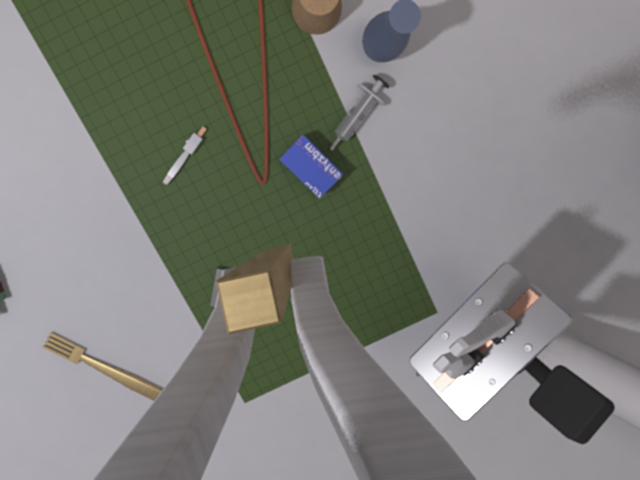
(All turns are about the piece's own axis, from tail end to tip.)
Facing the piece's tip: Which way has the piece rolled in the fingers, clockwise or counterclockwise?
clockwise
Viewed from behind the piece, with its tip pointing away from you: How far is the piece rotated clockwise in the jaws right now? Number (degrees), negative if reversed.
-4
